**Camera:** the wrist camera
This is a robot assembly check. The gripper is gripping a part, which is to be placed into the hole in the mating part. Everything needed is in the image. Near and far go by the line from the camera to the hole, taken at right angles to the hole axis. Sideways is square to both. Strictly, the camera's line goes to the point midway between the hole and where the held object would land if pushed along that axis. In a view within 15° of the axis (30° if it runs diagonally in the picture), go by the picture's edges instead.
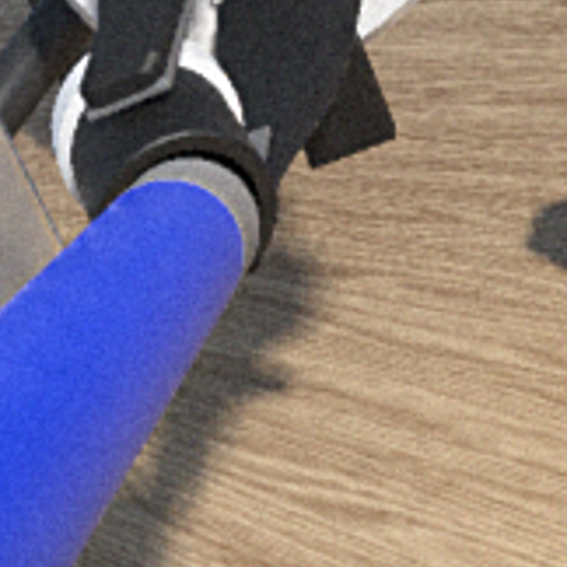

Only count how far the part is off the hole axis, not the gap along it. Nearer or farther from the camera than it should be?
nearer
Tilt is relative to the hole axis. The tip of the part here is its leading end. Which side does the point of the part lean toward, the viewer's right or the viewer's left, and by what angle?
The viewer's right, 12.7°
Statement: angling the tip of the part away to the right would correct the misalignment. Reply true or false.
false
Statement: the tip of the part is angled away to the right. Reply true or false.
true
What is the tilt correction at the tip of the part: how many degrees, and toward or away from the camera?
19.4° toward the camera
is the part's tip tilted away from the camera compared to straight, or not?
yes
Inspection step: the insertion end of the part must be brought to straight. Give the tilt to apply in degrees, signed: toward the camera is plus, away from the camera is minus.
19.4°
